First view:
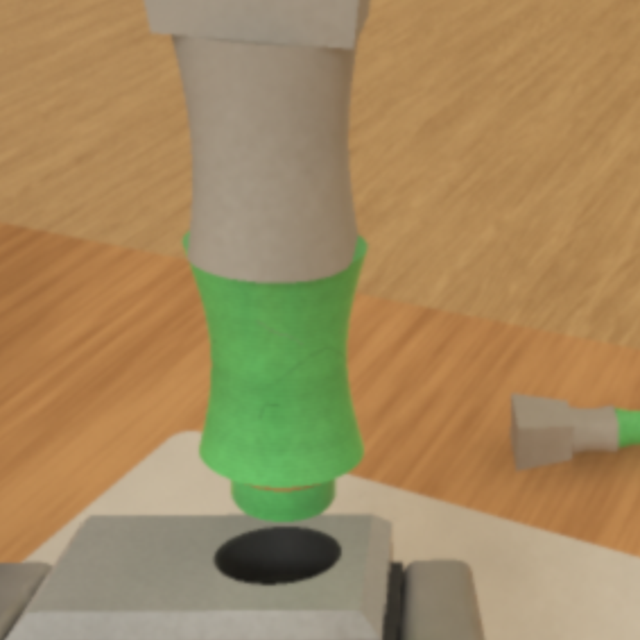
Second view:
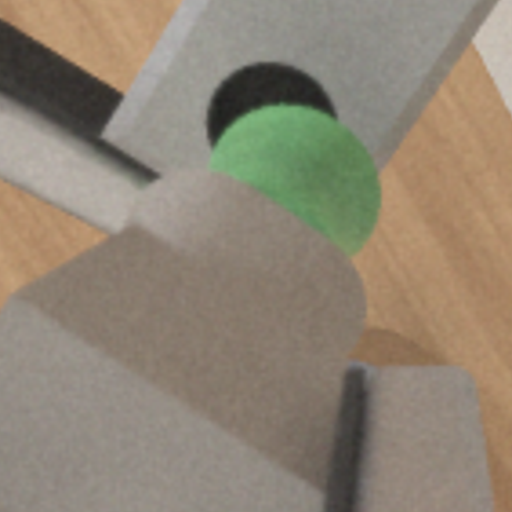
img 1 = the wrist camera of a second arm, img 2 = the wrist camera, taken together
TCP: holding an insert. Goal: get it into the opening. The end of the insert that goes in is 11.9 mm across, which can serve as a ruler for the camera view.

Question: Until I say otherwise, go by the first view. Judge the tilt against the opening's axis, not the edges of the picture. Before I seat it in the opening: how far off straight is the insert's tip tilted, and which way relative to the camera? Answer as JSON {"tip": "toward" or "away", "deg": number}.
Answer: {"tip": "away", "deg": 5.3}
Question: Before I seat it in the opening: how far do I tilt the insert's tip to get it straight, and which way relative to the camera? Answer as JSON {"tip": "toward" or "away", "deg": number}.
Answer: {"tip": "toward", "deg": 5.3}
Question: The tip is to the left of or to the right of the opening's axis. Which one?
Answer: Right
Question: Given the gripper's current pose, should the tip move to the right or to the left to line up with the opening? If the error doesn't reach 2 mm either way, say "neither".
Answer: neither
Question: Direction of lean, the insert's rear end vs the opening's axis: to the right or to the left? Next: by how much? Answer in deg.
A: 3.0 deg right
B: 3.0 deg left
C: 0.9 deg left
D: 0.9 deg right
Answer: A
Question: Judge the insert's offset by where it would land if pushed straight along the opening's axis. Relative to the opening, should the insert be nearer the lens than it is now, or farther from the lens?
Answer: Nearer
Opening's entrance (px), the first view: (278, 554)
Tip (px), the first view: (284, 496)
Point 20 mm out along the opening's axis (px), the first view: (261, 384)
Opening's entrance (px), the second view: (272, 127)
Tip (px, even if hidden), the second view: (305, 171)
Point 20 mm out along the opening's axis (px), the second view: (251, 190)
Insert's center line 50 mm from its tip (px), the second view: (189, 374)
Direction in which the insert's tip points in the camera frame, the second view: [0.09, -0.48, 0.87]
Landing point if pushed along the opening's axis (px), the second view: (309, 156)
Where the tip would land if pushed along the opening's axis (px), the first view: (287, 534)
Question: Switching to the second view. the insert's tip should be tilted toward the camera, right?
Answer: no
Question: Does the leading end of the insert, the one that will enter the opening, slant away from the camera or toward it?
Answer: toward
